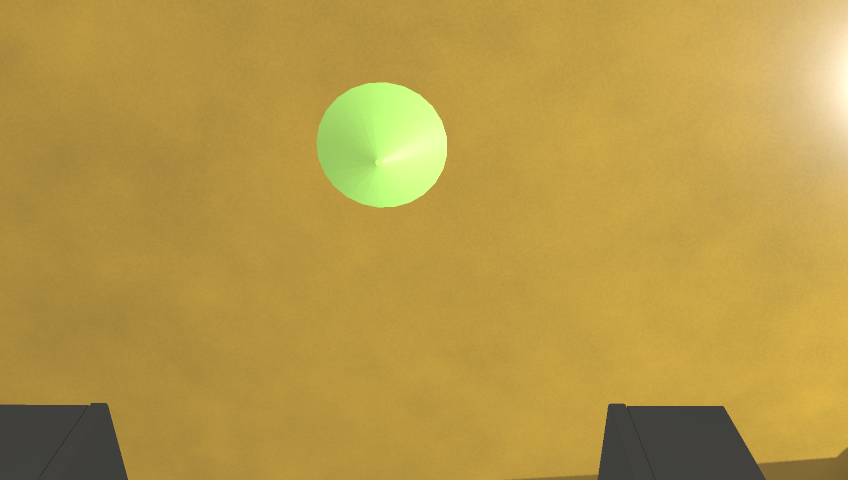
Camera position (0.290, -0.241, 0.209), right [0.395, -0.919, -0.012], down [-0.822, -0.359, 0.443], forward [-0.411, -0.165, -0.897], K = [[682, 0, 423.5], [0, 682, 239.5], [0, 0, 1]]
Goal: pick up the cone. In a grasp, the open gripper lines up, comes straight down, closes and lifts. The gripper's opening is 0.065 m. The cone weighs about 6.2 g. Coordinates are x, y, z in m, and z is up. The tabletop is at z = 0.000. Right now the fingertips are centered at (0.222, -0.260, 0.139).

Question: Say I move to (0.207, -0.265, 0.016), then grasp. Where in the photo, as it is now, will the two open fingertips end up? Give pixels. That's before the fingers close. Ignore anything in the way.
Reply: (292, 210) and (502, 209)

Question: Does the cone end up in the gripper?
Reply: No
